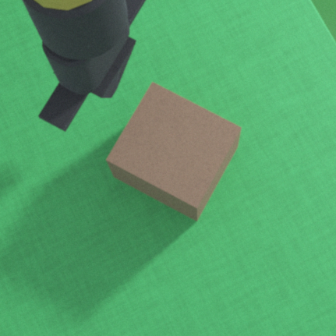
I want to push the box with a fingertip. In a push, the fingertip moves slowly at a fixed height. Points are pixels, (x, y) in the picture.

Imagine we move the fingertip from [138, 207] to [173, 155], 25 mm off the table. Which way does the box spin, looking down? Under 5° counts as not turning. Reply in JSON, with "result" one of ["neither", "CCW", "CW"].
{"result": "neither"}
